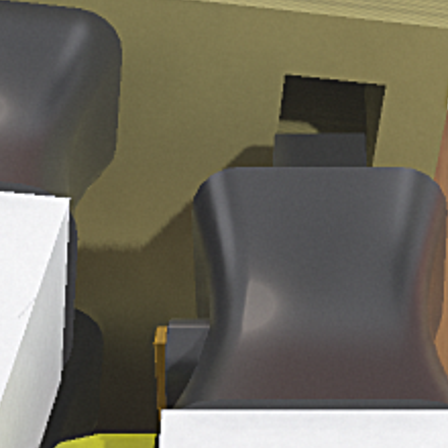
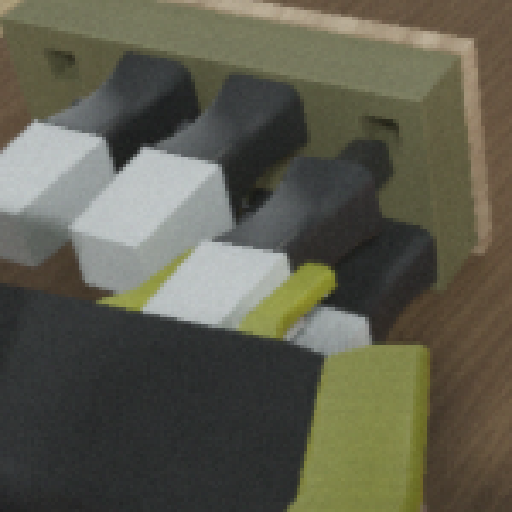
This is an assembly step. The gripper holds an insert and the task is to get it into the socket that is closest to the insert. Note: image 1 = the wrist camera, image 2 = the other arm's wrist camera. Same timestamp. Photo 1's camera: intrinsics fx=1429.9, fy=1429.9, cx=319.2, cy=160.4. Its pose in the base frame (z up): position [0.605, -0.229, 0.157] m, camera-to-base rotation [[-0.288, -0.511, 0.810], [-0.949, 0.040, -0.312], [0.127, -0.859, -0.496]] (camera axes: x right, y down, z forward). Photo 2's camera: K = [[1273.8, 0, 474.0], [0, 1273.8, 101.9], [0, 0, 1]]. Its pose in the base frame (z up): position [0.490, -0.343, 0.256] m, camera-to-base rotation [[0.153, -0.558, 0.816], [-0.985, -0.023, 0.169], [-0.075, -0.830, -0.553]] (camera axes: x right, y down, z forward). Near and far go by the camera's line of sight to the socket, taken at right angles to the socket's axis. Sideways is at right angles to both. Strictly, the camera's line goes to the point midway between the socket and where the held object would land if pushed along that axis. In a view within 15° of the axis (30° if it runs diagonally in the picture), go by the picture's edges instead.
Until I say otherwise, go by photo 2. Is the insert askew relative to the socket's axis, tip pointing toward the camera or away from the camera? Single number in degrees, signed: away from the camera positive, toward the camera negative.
1

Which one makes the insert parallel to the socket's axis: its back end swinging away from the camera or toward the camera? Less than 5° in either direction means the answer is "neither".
neither

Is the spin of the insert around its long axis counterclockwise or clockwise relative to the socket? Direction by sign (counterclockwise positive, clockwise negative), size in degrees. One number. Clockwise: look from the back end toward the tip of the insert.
7

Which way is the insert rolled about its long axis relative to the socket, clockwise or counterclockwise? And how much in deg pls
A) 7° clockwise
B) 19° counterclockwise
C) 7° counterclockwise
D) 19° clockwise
C

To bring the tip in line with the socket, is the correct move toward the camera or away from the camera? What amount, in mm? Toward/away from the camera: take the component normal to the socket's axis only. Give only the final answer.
toward, 3.0 mm

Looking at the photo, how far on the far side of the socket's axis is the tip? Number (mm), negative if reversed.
3.0

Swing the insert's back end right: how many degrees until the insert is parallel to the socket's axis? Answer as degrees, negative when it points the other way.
2

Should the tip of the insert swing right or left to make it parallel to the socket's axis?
left
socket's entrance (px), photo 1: x=328, y=124
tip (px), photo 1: x=319, y=170
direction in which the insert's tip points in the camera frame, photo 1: [0.00, -0.47, 0.89]
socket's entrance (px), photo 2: x=381, y=135
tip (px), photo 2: x=375, y=154
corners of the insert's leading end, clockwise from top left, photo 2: x=356, y=138, x=386, y=141, x=393, y=171, x=363, y=168
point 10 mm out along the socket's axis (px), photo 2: x=360, y=160
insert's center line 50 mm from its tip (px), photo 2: x=248, y=287
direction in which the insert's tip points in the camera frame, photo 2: [0.44, -0.49, 0.75]
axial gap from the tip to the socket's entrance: 3.1 mm
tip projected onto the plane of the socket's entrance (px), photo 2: x=381, y=147
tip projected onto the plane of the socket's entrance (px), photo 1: x=319, y=154

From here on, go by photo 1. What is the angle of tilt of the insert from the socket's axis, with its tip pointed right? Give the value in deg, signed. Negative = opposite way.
1
